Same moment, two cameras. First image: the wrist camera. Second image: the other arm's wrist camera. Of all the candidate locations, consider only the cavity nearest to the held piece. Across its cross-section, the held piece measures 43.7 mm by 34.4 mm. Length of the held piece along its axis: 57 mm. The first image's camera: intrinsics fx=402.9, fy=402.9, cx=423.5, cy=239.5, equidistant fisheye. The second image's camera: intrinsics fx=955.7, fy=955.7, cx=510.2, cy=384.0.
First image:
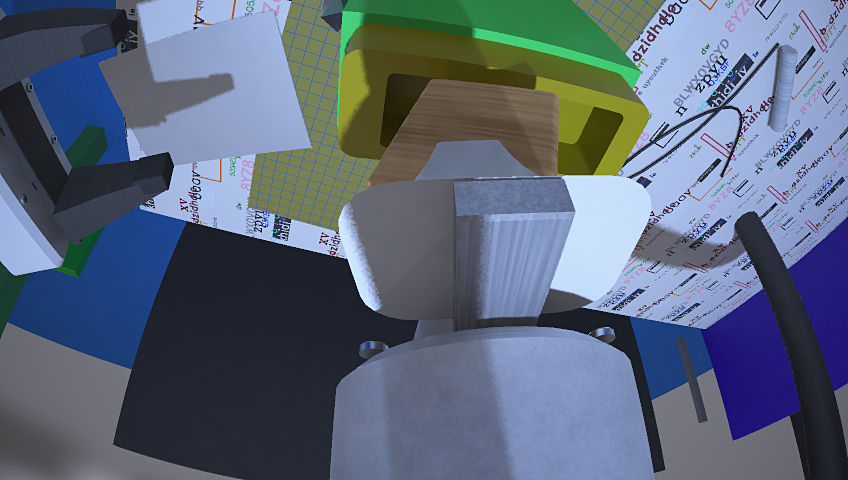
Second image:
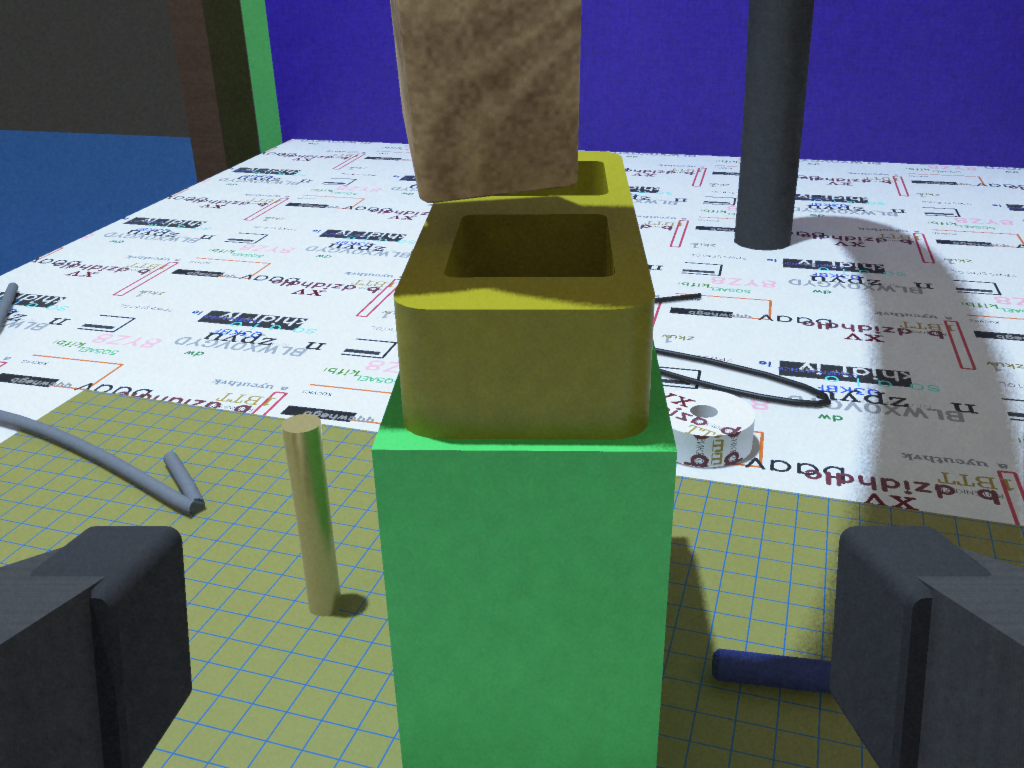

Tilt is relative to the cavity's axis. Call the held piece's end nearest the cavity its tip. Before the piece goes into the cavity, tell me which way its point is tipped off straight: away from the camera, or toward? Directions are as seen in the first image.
Away
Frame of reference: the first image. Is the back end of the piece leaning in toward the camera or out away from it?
toward
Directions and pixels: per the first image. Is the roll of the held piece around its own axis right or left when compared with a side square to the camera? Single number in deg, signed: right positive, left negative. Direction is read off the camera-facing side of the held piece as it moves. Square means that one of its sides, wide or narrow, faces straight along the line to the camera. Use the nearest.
-11
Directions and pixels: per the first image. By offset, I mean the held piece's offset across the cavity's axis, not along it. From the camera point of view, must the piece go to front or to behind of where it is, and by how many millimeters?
To behind, 5 mm
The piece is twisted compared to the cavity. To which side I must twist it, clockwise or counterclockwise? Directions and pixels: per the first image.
Clockwise
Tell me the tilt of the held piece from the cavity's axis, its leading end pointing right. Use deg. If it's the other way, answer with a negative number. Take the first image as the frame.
16
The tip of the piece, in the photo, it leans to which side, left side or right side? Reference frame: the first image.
right
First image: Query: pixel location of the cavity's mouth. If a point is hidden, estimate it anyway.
[439, 118]
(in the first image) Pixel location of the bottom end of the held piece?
[491, 127]
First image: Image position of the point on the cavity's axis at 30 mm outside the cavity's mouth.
[442, 166]
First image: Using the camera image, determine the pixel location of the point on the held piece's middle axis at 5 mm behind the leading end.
[489, 134]
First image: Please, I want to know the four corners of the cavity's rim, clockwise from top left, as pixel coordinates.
[388, 72], [505, 89], [482, 159], [379, 146]
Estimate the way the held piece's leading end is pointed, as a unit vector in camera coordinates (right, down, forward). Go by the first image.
[0.27, -0.72, 0.64]
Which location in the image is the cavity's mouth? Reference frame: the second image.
[531, 242]
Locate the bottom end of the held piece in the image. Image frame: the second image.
[485, 147]
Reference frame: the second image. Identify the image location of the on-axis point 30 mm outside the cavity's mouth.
[530, 104]
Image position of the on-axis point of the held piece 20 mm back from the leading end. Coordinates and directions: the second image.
[481, 63]
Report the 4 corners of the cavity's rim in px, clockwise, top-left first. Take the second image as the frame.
[462, 214], [606, 213], [615, 276], [442, 277]
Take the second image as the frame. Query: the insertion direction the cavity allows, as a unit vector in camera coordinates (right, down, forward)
[0.02, 0.90, 0.45]
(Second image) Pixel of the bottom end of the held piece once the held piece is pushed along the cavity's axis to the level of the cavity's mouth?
[487, 222]
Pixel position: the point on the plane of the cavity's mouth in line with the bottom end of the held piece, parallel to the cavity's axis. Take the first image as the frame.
[484, 101]
